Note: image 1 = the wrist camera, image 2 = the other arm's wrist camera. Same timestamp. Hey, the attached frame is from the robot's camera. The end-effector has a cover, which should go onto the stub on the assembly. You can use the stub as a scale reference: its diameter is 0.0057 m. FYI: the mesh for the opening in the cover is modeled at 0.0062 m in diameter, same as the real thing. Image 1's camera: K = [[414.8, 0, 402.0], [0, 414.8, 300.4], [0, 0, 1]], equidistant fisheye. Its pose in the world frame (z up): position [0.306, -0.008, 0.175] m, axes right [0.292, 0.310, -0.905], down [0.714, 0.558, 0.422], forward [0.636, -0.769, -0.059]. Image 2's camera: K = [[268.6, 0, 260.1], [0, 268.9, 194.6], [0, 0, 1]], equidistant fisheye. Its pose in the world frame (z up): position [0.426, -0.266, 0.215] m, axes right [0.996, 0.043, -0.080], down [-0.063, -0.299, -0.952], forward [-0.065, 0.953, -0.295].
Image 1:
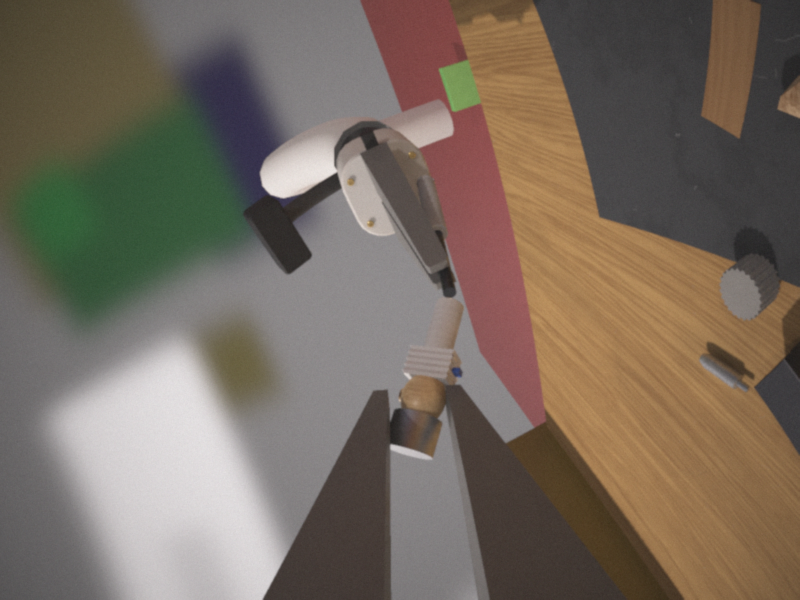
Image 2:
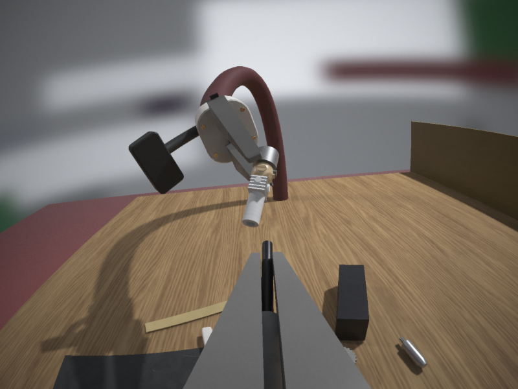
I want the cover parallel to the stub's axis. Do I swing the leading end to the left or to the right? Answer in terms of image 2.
Right
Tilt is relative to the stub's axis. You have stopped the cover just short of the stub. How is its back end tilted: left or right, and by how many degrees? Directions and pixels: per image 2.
Right, 10.0°
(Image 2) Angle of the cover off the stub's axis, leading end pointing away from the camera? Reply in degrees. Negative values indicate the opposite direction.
+26.3
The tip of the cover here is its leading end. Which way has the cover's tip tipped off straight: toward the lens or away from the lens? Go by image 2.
Away from the lens, by 26.3°.
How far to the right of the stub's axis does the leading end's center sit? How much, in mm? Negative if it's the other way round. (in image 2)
-10.3
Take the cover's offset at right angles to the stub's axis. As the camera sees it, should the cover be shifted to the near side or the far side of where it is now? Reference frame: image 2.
the near side
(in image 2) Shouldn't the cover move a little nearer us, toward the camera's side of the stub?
Yes
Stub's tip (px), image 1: (449, 293)
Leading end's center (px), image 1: (450, 304)
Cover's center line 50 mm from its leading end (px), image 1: (412, 436)
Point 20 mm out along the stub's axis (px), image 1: (456, 326)
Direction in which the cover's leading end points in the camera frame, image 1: [0.29, -0.84, 0.46]
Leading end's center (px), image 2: (250, 223)
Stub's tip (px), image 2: (267, 244)
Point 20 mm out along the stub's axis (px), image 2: (267, 221)
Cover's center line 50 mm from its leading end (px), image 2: (266, 159)
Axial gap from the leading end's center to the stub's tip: 18.5 mm
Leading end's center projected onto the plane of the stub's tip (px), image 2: (248, 245)
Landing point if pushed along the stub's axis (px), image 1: (444, 274)
